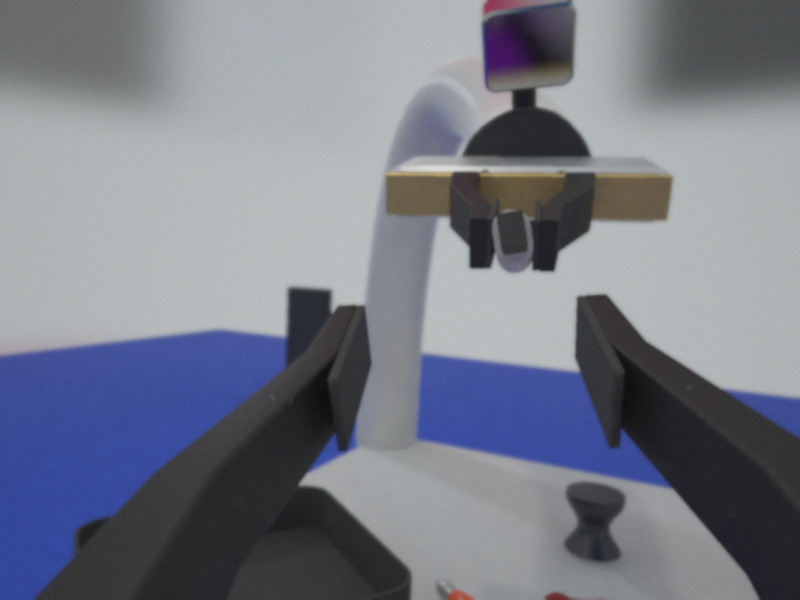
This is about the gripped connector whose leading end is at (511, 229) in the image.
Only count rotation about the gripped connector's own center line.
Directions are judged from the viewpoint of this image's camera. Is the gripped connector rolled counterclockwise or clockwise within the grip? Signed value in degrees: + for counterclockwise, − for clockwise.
12
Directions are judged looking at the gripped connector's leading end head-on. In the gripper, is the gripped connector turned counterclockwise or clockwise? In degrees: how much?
Counterclockwise, 12°
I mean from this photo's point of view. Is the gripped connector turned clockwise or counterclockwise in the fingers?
Counterclockwise
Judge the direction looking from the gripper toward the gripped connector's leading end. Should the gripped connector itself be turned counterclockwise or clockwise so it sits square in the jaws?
Counterclockwise
